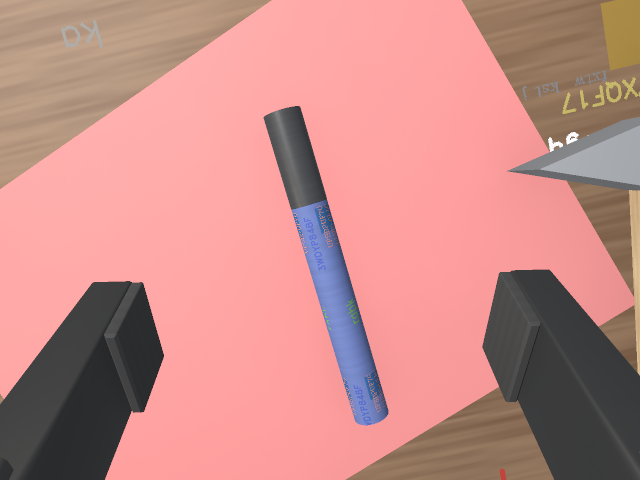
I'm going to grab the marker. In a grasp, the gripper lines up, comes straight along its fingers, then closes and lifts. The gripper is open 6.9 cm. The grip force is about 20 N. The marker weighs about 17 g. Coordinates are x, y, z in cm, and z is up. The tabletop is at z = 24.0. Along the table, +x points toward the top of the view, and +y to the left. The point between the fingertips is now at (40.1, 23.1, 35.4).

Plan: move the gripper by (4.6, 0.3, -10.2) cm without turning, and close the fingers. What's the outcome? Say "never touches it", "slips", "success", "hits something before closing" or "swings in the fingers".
success
